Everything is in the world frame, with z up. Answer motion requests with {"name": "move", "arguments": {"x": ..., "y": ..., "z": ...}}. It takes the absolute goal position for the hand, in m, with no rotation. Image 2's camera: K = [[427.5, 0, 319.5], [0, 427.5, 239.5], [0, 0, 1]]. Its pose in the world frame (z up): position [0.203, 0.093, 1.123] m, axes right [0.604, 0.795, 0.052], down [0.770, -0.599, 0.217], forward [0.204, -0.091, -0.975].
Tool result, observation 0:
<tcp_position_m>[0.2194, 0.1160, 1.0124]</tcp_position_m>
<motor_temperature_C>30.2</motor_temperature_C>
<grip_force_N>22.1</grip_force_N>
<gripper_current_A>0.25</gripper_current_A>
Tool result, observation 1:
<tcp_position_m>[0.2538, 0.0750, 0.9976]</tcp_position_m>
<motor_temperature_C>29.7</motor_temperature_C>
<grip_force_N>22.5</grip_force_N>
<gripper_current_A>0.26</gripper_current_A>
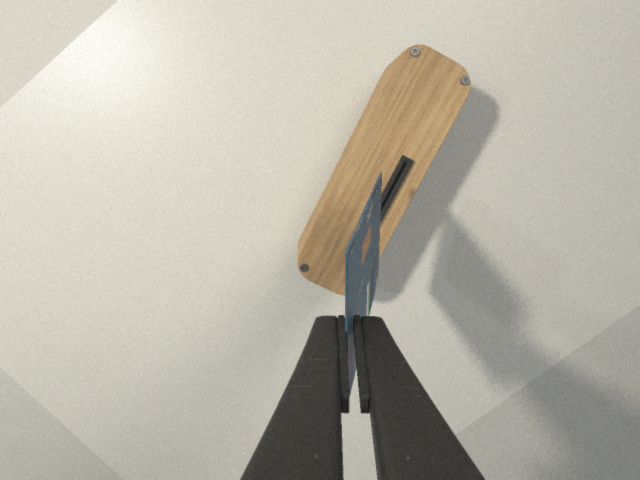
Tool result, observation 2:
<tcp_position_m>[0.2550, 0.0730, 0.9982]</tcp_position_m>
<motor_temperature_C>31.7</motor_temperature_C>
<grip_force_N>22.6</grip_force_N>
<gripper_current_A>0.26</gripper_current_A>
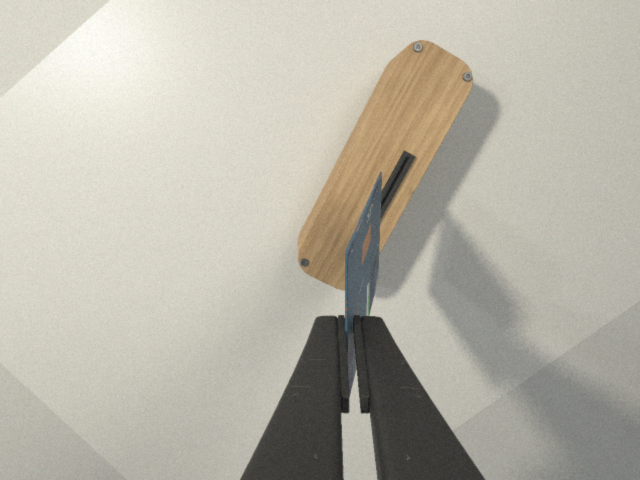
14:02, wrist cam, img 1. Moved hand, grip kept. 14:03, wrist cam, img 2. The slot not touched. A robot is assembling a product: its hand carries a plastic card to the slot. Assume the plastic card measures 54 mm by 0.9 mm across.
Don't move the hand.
{"name": "move", "arguments": {"x": 0.2550, "y": 0.0730, "z": 0.9982}}

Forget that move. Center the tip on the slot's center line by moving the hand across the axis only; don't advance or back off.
{"name": "move", "arguments": {"x": 0.2517, "y": 0.0812, "z": 0.9982}}

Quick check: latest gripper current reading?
0.26 A
